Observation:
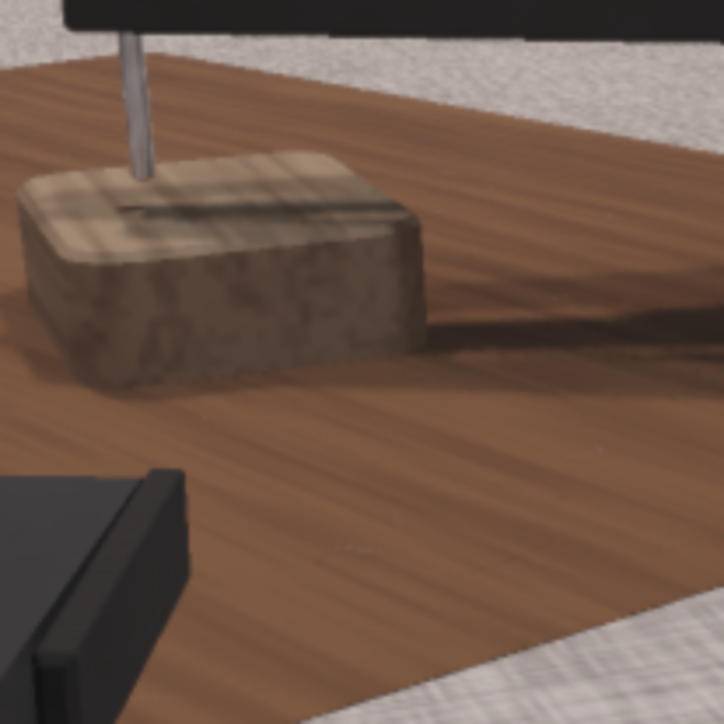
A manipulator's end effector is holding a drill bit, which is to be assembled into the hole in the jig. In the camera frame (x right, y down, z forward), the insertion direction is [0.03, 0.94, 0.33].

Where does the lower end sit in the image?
[144, 178]
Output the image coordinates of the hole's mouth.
[130, 208]
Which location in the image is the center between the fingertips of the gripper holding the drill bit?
[78, 3]
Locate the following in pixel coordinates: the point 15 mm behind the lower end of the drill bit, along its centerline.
[133, 66]
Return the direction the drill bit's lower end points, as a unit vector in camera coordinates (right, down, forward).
[0.03, 0.94, 0.33]
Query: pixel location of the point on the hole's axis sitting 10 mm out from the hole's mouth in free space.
[122, 134]
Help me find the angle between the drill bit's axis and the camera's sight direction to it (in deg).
80°
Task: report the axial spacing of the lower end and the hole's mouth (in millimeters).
3.6 mm
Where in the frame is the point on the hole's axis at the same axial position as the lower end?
[127, 182]
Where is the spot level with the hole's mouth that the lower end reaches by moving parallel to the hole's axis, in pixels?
[147, 204]
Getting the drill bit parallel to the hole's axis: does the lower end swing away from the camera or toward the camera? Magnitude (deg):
Can't tell exactly from this view: probably between 23° toward and 10° away. I'd look again from closer, or from another side.
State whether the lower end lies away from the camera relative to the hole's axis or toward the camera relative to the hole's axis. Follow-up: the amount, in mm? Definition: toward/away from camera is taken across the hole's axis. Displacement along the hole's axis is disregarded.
Can't tell exactly from this view: probably between 6.0 mm toward and 5.0 mm away. A closer look or another angle would help.
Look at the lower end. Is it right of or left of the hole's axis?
Right
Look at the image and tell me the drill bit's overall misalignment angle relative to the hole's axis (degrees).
0°
